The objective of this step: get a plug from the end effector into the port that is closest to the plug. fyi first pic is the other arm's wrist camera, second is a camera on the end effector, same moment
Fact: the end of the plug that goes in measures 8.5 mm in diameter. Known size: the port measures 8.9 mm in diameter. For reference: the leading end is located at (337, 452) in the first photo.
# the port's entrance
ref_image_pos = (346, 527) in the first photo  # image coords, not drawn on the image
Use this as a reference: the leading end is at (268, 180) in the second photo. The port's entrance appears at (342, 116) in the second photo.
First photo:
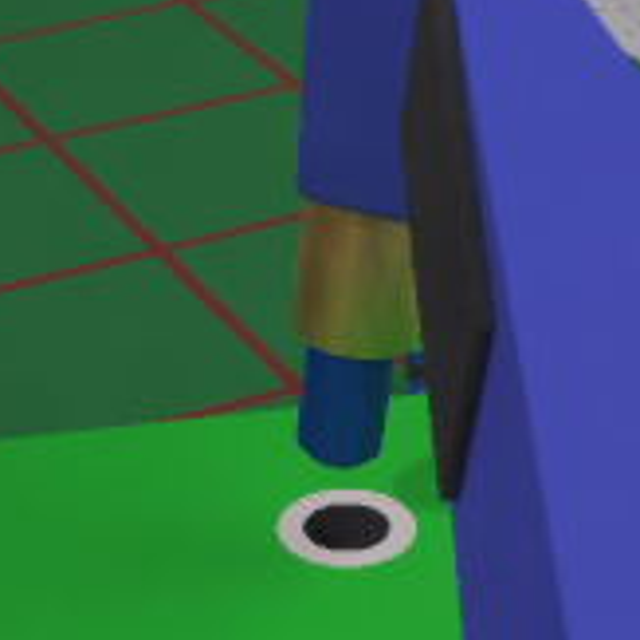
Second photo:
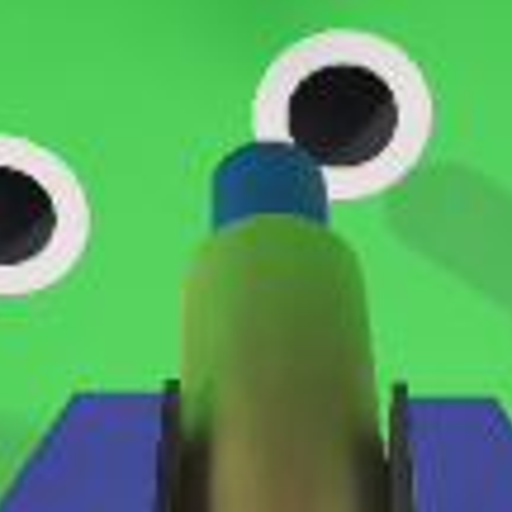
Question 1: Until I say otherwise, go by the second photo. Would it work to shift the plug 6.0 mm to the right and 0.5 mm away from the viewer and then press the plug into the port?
Not yet. Tilt the plug's tail end 8 degrees toward the viewer, pivoting on its leading end. Then make that move, and push it straight in.
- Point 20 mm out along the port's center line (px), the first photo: (342, 353)
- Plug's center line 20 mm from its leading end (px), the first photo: (362, 270)
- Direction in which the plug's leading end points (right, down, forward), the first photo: [-0.09, 0.92, 0.39]
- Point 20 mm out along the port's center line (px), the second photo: (354, 225)
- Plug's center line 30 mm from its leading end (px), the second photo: (281, 441)
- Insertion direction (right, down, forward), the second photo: [-0.04, -0.54, 0.84]
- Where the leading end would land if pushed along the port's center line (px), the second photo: (266, 115)
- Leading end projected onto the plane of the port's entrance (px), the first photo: (339, 560)

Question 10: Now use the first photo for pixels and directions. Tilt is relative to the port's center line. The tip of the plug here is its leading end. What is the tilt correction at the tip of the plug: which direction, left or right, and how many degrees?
Right, 8°

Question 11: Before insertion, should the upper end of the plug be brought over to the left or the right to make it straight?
left
